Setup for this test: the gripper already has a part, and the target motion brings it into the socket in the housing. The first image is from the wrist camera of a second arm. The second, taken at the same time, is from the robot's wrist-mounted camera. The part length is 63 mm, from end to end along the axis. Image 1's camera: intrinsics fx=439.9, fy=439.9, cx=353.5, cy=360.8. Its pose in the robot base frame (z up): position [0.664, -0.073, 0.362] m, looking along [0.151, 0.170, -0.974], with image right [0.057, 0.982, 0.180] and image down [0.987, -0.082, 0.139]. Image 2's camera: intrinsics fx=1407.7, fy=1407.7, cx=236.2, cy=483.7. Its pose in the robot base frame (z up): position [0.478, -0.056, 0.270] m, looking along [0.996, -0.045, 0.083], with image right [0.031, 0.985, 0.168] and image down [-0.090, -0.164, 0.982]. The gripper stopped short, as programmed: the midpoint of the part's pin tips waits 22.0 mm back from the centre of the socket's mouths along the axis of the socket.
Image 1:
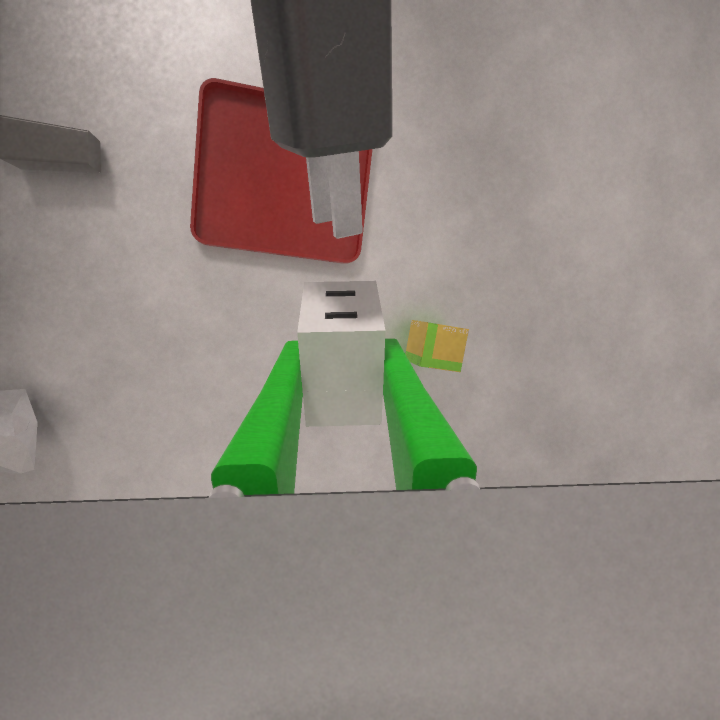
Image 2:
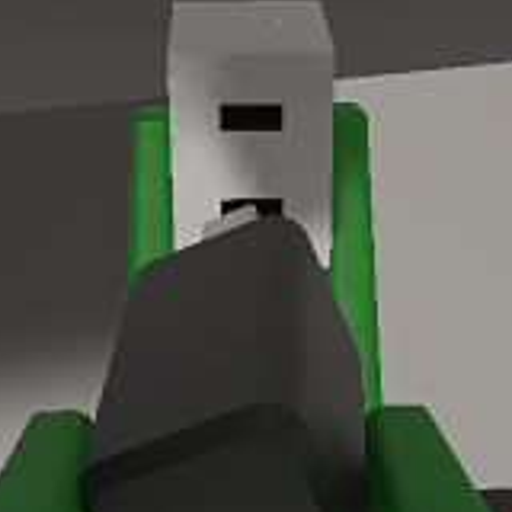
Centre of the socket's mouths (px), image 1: (340, 303)
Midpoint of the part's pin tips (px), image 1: (336, 228)
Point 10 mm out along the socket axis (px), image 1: (339, 268)
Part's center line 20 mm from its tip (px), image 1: (329, 131)
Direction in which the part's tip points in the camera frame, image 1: [0.06, 0.82, 0.56]
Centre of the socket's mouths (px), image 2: (251, 165)
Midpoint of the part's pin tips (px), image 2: (252, 264)
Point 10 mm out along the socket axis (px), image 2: (253, 190)
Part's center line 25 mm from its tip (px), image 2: (245, 354)
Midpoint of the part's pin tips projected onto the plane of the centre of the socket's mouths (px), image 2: (248, 202)
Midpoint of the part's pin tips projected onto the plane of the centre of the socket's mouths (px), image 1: (339, 312)
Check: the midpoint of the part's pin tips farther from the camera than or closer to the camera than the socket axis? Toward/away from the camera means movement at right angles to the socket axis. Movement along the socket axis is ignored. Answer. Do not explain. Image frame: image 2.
Farther
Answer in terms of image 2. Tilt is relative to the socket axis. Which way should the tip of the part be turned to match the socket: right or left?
Left
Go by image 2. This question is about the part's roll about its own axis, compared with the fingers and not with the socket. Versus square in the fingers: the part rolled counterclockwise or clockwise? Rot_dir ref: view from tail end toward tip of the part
Counterclockwise
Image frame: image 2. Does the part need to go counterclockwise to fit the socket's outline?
No
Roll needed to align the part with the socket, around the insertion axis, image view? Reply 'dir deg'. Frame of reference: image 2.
cw 23
